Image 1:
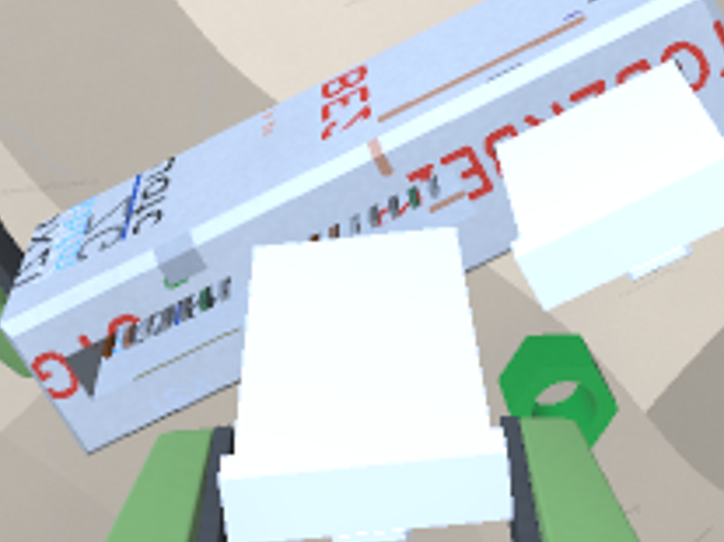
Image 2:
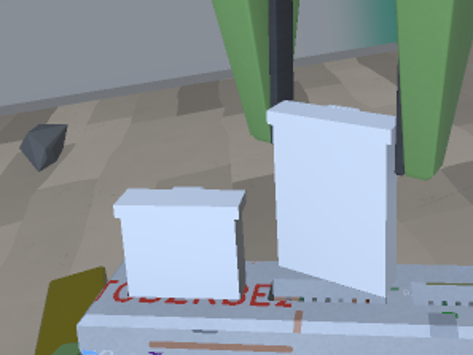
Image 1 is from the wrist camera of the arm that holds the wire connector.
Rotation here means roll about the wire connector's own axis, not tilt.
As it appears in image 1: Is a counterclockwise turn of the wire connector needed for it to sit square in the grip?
no
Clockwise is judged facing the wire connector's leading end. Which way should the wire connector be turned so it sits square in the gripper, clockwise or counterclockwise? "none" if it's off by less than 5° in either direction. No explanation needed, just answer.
none
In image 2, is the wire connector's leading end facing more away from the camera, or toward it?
away
